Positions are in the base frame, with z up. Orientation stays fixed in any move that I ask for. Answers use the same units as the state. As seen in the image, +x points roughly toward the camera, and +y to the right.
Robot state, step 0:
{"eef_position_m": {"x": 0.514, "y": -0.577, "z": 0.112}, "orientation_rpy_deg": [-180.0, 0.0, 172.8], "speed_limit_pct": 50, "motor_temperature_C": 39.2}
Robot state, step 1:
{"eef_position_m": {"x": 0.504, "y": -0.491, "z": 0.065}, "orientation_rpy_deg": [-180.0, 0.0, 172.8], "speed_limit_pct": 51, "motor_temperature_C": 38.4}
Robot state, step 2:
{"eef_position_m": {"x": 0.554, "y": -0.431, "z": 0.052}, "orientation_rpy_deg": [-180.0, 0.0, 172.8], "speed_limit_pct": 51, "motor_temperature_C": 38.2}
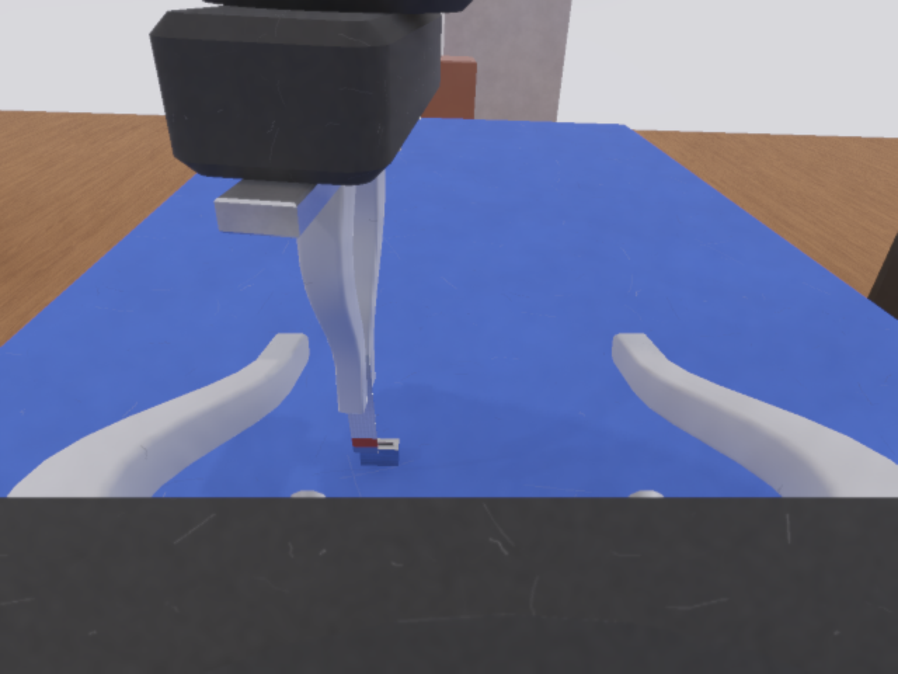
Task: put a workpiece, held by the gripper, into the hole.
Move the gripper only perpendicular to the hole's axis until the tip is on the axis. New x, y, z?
{"x": 0.541, "y": -0.427, "z": 0.052}
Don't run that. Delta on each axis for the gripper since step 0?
{"x": 0.040, "y": 0.146, "z": -0.060}
